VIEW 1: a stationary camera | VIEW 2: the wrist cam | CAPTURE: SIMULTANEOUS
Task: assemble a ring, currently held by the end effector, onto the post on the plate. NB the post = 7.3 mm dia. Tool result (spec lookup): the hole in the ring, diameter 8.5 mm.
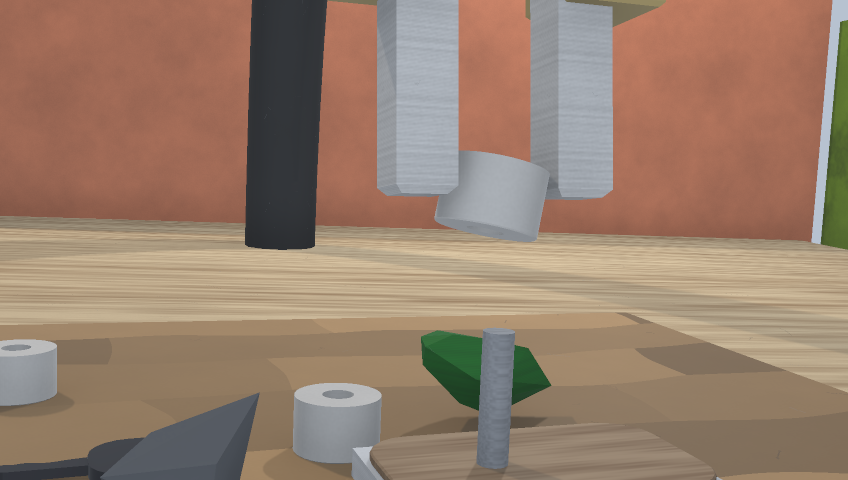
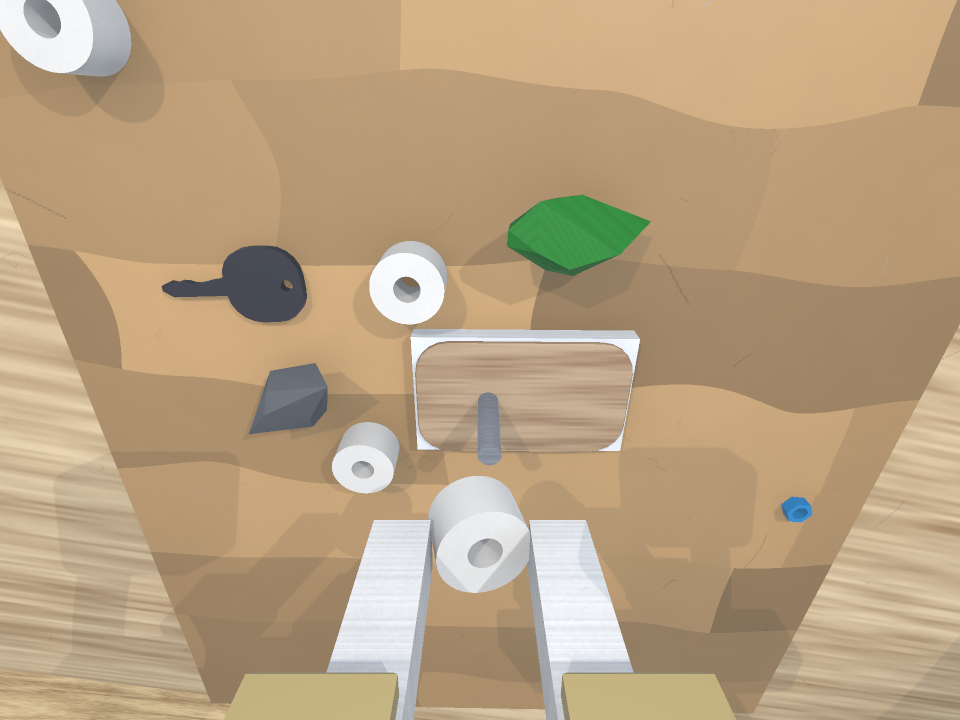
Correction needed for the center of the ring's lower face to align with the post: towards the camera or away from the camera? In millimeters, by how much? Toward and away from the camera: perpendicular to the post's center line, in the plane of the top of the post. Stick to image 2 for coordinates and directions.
0.6 mm towards
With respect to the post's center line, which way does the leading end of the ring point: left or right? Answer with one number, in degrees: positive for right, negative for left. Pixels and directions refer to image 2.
-13
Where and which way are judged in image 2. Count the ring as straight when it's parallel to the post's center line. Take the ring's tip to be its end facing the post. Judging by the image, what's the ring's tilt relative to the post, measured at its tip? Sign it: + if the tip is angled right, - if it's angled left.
-13°
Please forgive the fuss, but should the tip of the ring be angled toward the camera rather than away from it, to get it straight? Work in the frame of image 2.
Yes
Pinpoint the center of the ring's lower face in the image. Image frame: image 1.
(485, 230)
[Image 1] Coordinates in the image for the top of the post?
(499, 331)
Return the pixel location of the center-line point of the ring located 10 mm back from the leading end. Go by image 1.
(494, 186)
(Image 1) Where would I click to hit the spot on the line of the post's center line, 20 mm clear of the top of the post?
(503, 243)
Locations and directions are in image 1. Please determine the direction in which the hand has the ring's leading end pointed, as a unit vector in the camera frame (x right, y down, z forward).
[-0.21, 0.97, -0.09]
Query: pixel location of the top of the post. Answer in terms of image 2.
(489, 455)
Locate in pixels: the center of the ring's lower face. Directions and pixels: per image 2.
(472, 513)
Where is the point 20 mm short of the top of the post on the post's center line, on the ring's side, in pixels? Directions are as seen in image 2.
(490, 503)
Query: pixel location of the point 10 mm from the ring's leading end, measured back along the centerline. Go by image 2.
(480, 539)
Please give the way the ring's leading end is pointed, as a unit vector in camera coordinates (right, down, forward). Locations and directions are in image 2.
[-0.22, -0.33, 0.92]
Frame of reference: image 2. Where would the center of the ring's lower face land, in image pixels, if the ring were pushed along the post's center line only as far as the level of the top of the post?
(473, 457)
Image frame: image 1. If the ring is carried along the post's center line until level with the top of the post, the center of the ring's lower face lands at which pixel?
(480, 332)
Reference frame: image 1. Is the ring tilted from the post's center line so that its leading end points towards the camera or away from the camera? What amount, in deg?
12° towards
